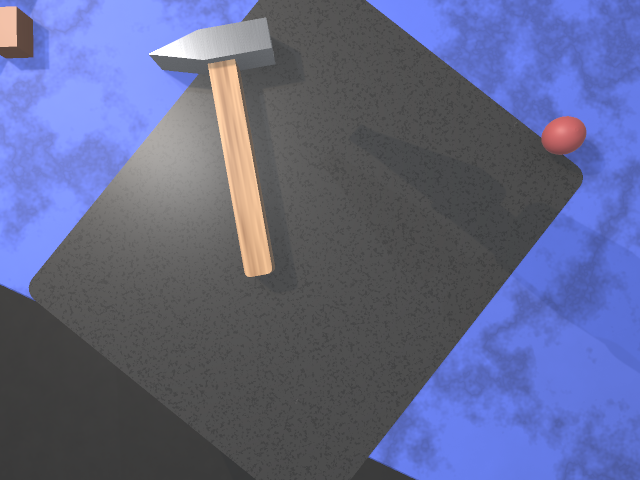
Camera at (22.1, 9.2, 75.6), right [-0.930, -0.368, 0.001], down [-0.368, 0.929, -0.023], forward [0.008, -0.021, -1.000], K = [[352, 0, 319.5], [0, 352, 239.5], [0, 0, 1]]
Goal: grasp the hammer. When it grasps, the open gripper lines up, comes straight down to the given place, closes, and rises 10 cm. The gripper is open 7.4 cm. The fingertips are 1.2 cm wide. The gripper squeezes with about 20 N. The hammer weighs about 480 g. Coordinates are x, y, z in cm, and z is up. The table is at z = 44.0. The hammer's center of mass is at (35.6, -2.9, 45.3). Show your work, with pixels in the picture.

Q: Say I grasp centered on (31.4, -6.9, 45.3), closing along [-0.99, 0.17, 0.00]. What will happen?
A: Open fingertips: (251, 15) and (324, 59)
Their height above the table: 1.3 cm
Way in: clear.
The fingers overlap it by 1.3 cm from their tips.
They only catch its edge, so the first finger pushes it aside.
Answer: A finger catches its edge, and pushes it aside.
